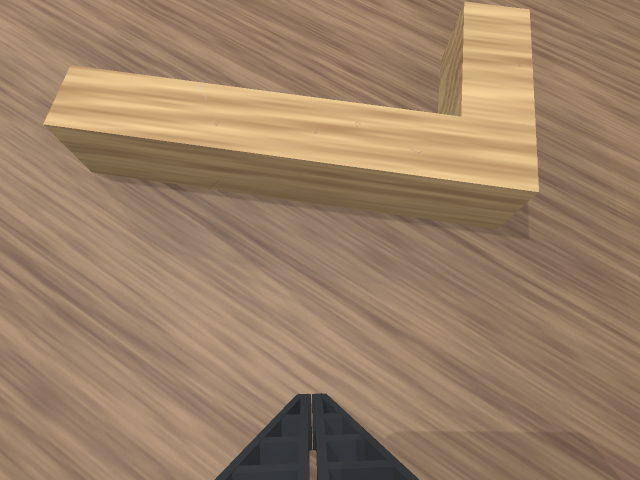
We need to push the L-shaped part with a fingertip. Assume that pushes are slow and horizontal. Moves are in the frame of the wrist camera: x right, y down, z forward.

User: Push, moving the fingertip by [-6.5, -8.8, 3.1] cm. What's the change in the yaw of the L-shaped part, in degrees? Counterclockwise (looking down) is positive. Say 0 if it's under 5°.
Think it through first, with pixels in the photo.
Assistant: The push goes from [311, 402] to [119, 104].
In the photo, it goes mostly up.
The center of mass is at [344, 134]. Projected to the push's height, it's at [342, 150].
The push's line passes left of the center of mass.
Pushing up, left of the center of mass, turns it clockwise.
Answer: -14

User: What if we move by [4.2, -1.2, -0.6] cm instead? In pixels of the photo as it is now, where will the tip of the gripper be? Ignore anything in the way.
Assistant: [484, 362]

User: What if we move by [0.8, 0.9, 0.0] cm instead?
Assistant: [343, 438]

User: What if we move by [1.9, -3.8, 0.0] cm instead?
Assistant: [386, 255]
